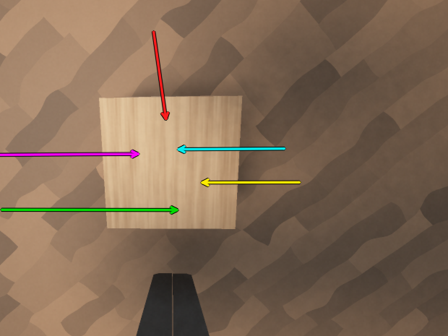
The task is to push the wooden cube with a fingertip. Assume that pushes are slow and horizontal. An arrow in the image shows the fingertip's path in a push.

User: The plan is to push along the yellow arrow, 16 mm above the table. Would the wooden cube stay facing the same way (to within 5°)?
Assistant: No
